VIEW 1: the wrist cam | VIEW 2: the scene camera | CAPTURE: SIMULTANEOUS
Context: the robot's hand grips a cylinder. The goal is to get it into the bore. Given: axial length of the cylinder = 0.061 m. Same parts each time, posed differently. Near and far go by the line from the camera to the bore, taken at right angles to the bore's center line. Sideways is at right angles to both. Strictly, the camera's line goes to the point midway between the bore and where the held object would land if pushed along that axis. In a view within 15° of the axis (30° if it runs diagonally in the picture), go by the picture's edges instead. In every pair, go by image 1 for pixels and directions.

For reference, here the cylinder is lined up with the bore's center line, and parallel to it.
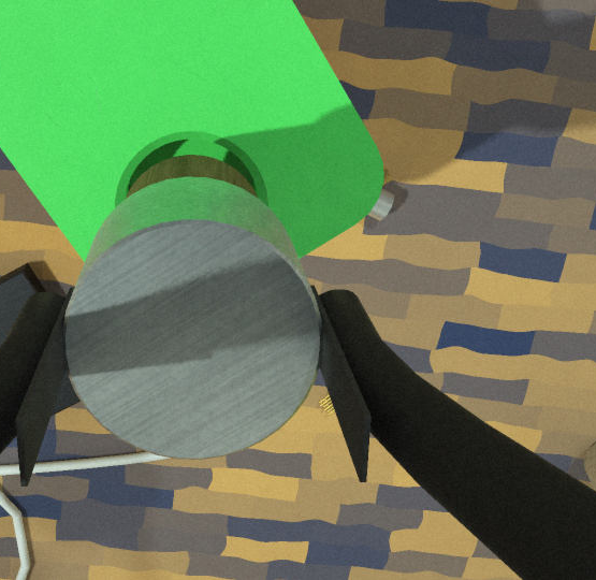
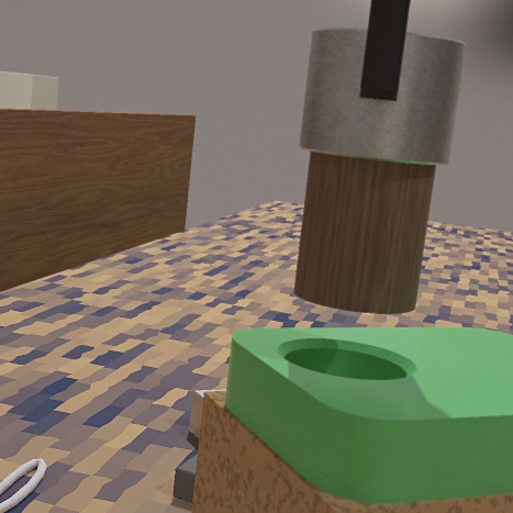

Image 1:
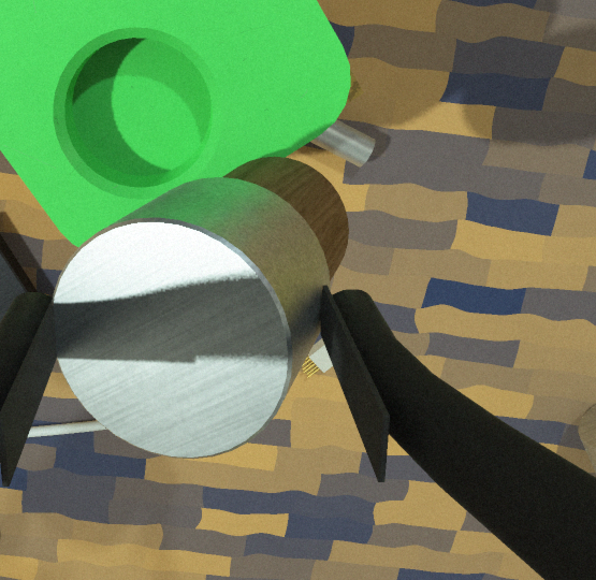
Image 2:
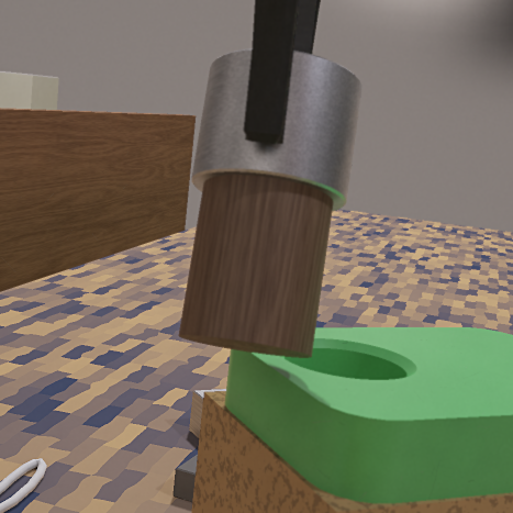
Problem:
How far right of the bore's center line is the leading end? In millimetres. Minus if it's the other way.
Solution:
27.3
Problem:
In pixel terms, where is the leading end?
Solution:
[276, 228]
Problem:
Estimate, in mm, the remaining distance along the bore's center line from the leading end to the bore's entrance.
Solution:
6.5 mm

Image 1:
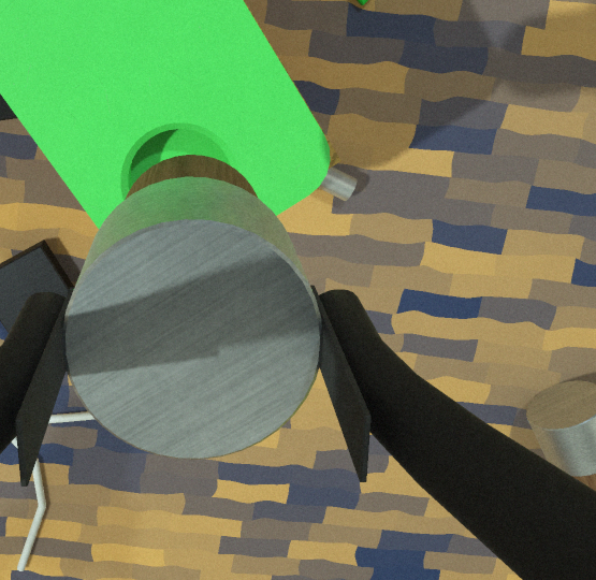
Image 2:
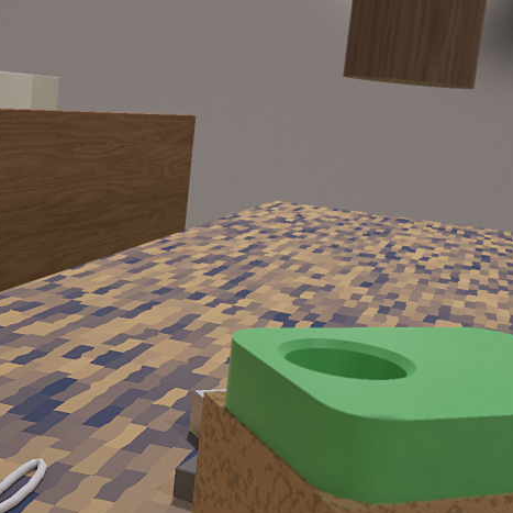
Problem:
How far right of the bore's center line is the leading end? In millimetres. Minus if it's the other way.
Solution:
3.1
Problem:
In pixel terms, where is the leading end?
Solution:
[191, 225]
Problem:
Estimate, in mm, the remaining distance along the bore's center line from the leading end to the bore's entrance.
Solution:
66.0 mm

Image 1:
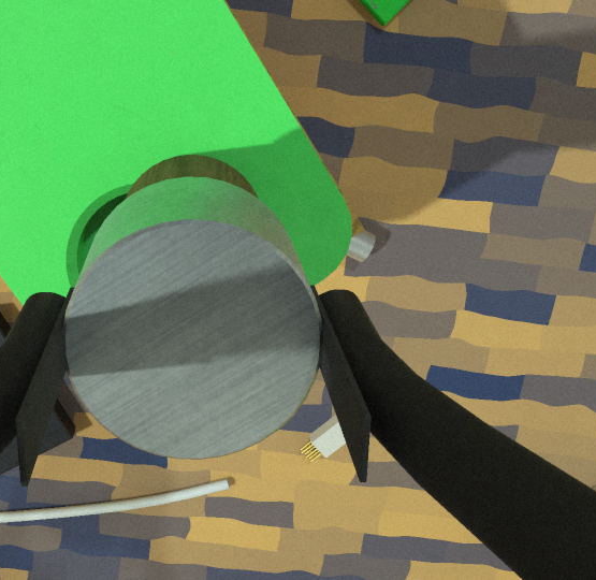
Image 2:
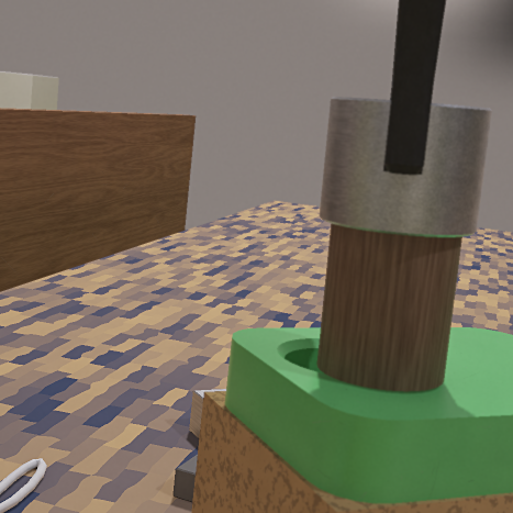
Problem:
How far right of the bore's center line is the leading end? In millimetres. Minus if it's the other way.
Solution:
8.3
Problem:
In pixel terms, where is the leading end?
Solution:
[191, 225]
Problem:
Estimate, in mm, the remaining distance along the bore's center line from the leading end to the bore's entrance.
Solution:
0.5 mm

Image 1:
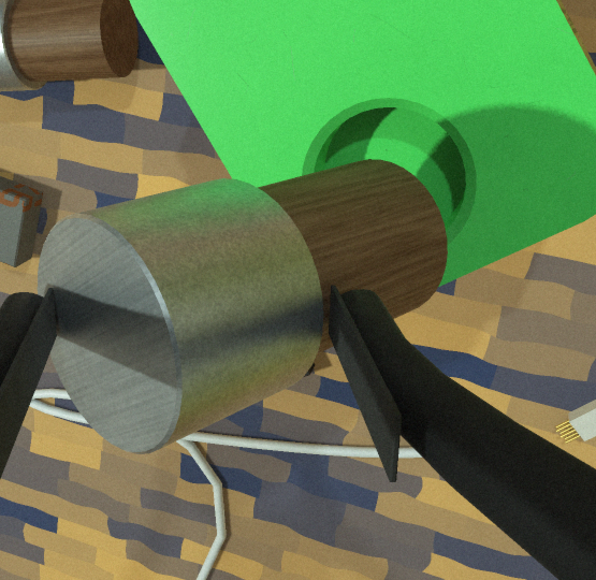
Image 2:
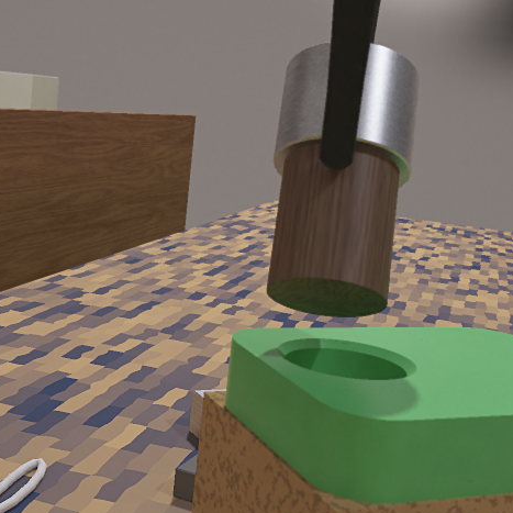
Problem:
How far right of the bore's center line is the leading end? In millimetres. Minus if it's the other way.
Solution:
3.7
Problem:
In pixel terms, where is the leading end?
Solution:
[378, 238]
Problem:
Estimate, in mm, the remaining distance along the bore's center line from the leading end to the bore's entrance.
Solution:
14.0 mm

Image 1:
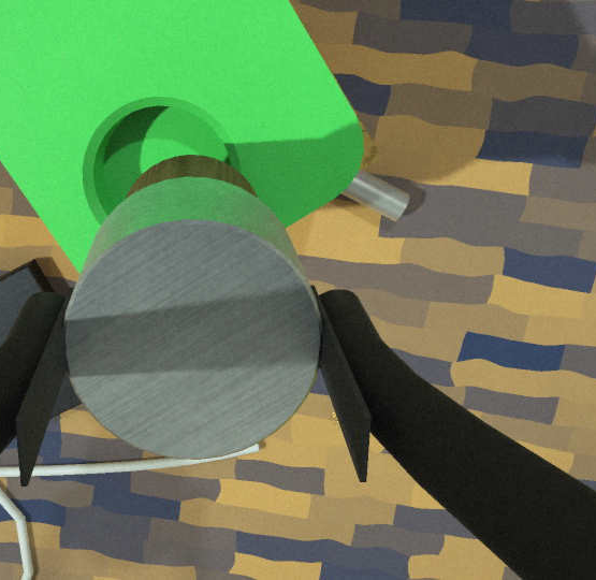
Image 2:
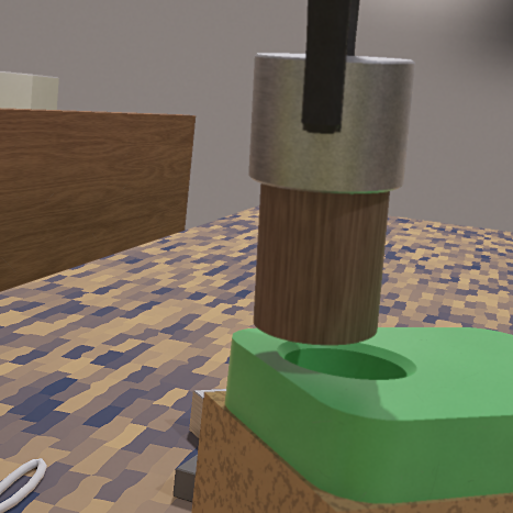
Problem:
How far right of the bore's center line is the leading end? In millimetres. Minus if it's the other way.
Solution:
7.1
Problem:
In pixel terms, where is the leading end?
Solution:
[191, 225]
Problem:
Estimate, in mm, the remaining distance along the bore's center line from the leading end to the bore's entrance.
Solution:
8.8 mm
